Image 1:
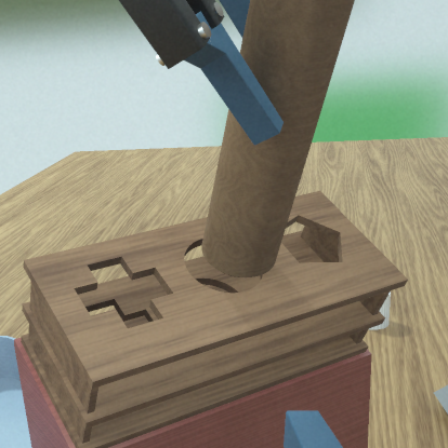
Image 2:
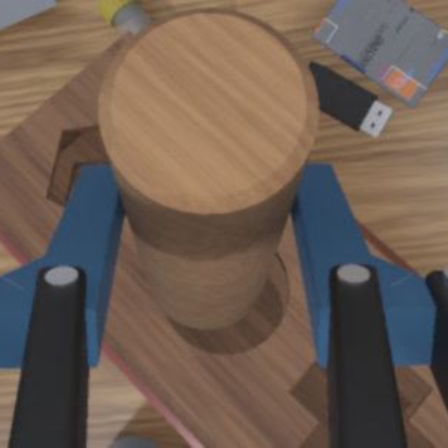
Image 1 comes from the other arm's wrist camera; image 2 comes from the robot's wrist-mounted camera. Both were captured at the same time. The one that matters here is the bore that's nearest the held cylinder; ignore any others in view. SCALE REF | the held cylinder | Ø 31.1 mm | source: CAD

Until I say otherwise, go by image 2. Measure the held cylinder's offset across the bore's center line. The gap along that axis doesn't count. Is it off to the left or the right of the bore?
left
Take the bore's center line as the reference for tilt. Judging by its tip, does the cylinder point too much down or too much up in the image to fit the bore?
up
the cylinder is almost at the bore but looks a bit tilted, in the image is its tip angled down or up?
its tip is angled up.
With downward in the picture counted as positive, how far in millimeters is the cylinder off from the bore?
-4.3 mm
